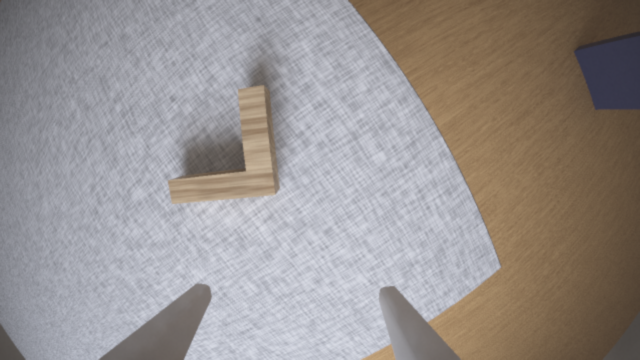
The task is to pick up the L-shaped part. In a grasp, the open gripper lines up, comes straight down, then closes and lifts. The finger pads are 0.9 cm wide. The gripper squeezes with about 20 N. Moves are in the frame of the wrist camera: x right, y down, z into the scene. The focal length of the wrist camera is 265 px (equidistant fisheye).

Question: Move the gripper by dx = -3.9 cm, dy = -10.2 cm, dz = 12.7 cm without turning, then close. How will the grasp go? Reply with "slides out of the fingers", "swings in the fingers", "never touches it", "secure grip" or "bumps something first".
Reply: secure grip

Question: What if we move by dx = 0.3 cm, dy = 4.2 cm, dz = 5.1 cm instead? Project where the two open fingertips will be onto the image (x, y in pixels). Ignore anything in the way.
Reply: (251, 319) and (363, 319)

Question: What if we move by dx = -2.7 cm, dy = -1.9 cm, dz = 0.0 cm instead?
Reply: (156, 245) and (315, 252)
